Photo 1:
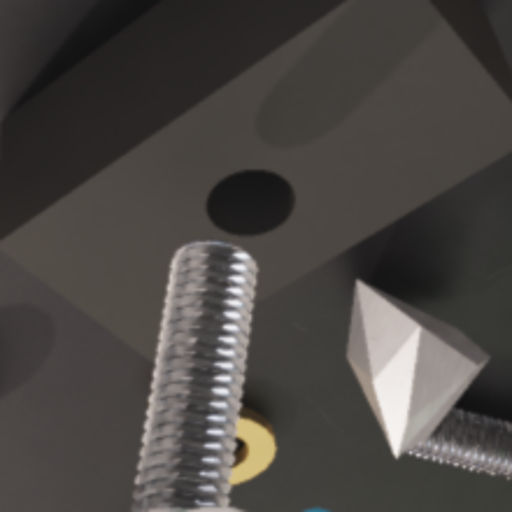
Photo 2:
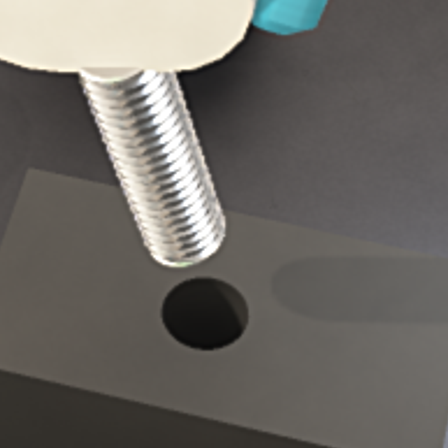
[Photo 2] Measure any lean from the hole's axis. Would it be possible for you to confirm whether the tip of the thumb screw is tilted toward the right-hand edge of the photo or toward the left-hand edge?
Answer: It is tilted toward the right-hand edge.

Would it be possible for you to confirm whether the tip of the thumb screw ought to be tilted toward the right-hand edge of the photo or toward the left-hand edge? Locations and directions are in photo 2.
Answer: It ought to be tilted toward the left-hand edge.

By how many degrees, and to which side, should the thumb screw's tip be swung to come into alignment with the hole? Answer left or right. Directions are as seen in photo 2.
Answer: 16 degrees, left

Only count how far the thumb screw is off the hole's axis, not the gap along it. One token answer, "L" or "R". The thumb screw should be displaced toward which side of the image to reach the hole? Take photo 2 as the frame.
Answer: R

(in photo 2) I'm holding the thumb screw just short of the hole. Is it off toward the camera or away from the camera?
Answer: It's off away from the camera.

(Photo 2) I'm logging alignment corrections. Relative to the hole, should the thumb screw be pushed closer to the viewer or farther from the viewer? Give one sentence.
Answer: It should be pushed closer to the viewer.

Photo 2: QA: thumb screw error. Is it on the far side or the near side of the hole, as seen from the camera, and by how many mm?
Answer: Far side, 4 mm
